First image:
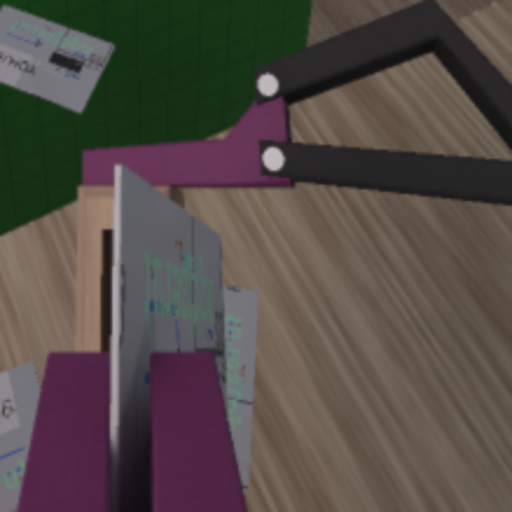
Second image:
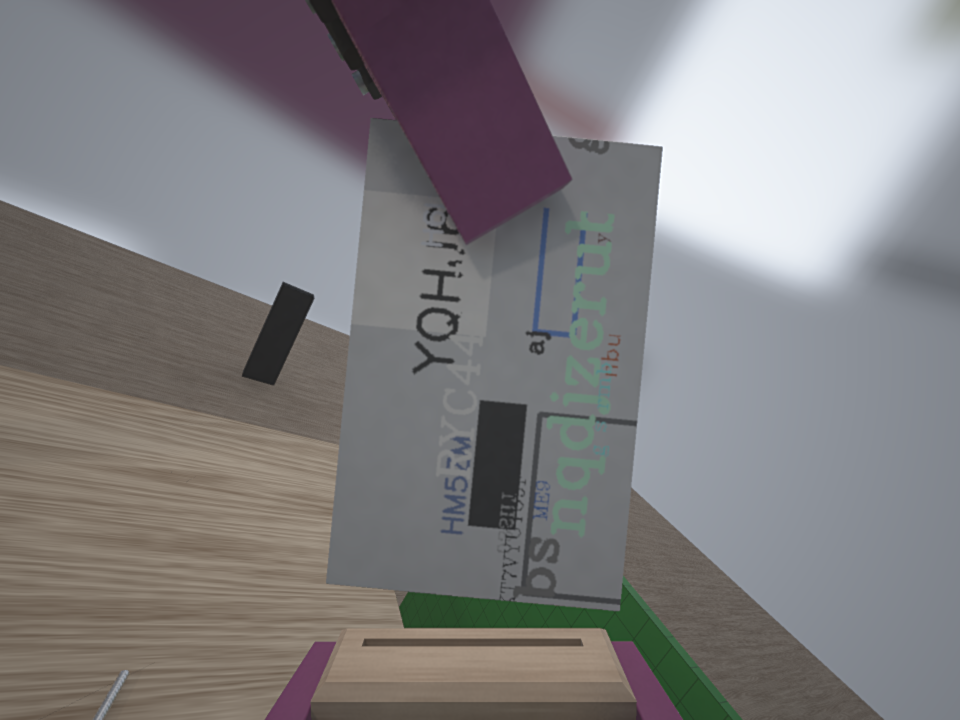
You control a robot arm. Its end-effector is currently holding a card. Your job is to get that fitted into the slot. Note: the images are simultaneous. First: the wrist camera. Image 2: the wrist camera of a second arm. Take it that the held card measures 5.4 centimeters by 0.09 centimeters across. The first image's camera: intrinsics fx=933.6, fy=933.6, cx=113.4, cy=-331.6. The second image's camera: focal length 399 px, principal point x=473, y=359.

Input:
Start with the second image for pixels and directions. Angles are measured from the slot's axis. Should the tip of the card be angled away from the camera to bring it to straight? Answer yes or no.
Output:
yes
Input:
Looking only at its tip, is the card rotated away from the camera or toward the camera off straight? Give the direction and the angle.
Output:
Toward the camera, 5°
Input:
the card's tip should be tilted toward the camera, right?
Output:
no
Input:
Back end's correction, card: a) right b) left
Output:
b
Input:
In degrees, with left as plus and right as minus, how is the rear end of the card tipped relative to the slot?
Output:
-5°
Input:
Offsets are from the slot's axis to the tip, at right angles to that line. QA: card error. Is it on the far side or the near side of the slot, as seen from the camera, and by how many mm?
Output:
Near side, 25.4 mm
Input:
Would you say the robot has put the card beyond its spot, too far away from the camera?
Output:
No
